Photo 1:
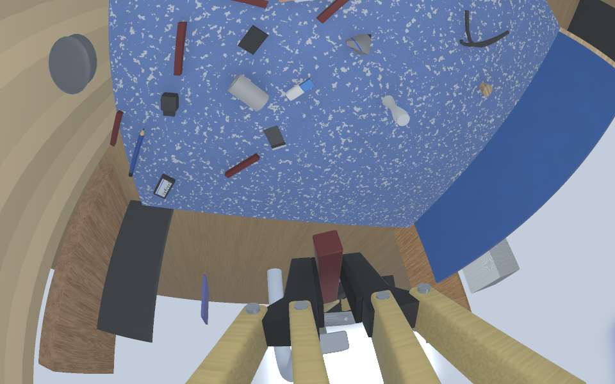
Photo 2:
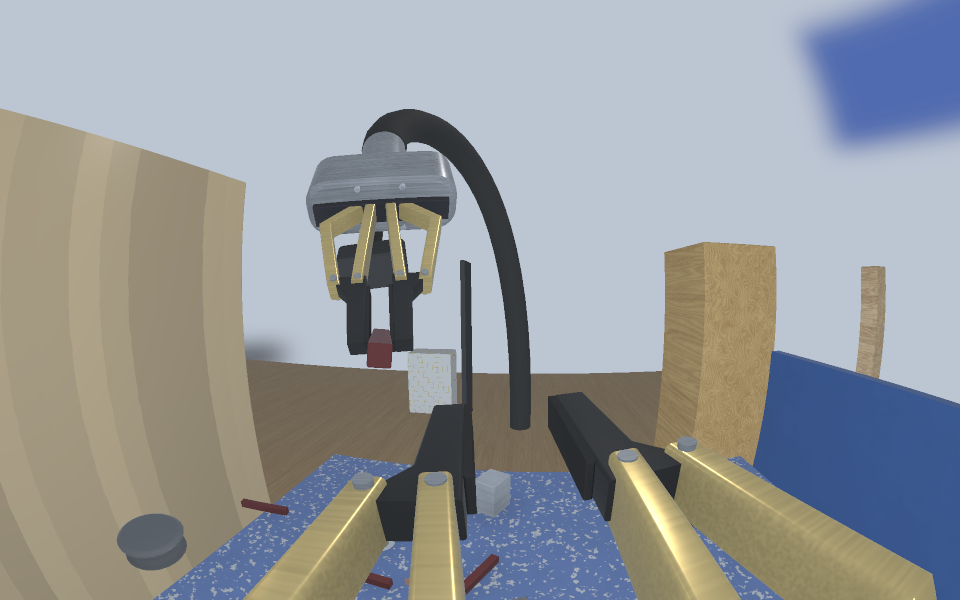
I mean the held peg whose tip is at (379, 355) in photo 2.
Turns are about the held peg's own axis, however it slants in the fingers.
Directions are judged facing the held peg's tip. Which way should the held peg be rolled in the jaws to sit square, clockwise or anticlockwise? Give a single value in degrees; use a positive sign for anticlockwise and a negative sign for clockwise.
8
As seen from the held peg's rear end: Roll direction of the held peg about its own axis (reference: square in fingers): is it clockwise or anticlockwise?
anticlockwise
